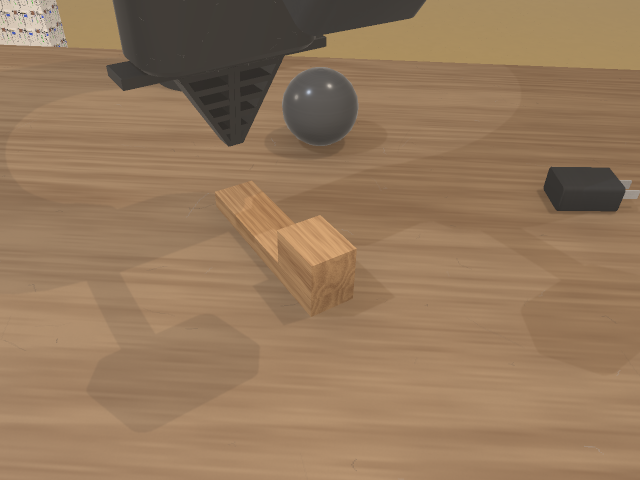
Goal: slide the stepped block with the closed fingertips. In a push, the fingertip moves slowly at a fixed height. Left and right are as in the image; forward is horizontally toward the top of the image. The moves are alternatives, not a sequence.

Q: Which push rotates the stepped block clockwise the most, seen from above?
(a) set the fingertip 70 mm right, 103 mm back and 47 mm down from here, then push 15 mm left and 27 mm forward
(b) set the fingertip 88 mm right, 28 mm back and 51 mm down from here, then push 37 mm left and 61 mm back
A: (b)

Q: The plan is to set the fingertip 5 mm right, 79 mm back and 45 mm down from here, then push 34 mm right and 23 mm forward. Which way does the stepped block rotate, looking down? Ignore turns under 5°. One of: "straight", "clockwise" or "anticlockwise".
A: anticlockwise

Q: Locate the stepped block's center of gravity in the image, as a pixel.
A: (290, 245)

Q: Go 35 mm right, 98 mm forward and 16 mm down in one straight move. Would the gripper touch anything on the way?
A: Yes

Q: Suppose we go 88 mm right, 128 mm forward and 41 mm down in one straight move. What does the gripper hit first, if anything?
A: The ball

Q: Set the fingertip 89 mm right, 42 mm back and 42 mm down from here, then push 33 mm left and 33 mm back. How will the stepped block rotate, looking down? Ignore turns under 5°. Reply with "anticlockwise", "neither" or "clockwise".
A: clockwise

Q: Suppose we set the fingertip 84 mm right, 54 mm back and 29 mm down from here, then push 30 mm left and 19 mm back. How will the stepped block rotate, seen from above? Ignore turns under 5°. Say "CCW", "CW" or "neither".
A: CW

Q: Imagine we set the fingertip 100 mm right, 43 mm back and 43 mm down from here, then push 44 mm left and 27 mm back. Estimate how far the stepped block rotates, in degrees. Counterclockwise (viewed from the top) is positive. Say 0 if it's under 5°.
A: -23

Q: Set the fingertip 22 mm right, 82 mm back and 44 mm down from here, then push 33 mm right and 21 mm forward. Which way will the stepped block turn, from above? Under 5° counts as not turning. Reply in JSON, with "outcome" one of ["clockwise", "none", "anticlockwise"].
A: {"outcome": "anticlockwise"}

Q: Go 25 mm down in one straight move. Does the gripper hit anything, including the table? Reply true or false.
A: false

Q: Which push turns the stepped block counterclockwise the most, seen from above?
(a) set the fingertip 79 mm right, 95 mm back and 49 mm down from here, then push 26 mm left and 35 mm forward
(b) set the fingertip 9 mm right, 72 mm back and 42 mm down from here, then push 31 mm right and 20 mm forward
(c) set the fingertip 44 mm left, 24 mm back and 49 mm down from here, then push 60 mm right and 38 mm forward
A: (b)

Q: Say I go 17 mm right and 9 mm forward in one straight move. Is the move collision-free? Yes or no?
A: Yes
